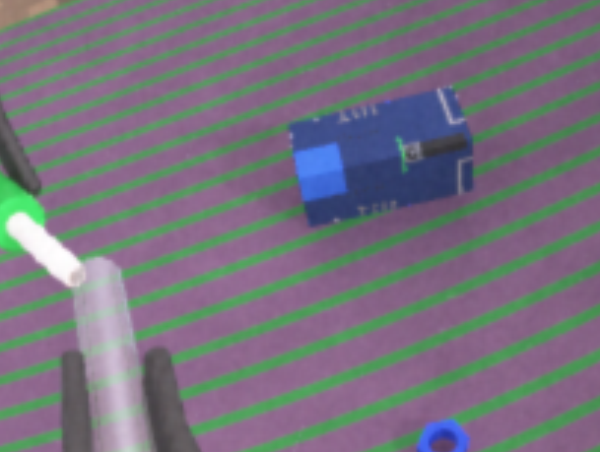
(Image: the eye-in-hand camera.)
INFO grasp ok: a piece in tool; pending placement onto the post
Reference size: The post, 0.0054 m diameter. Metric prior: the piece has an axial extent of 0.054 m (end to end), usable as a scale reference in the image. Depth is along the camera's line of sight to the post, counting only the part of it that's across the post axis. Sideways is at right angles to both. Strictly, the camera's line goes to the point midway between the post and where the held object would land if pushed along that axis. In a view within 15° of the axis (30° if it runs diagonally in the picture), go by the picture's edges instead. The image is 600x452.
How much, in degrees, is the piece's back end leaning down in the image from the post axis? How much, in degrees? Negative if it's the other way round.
20
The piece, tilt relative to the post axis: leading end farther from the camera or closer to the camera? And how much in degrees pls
Farther, 13°
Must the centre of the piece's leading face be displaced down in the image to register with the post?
Yes
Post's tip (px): [75, 276]
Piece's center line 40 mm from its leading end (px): [118, 422]
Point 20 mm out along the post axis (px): [130, 326]
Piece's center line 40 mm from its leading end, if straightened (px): [224, 387]
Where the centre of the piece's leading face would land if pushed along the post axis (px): [91, 274]
